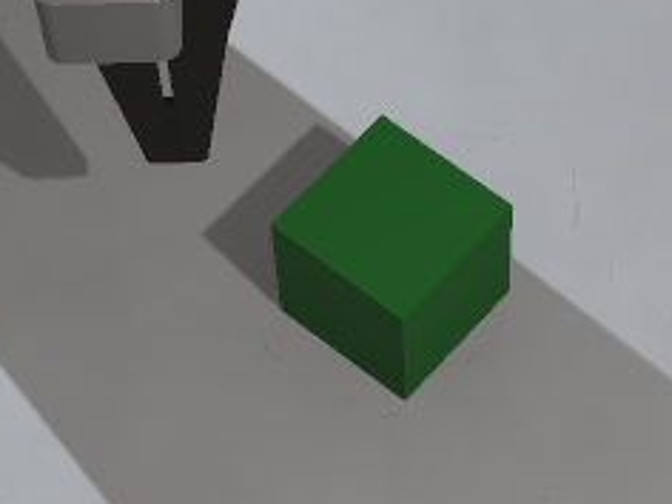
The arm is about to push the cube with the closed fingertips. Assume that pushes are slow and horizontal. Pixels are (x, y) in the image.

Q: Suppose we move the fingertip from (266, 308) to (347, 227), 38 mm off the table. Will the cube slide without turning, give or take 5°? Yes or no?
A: No
